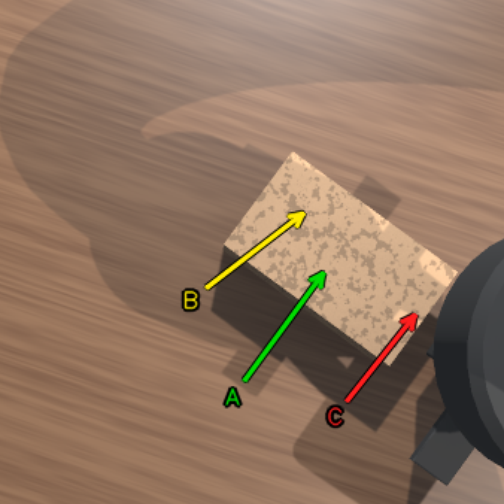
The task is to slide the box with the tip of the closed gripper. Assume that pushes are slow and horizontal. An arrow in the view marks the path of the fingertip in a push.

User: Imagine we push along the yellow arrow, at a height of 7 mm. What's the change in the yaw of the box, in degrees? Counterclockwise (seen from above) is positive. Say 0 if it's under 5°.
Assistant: -44
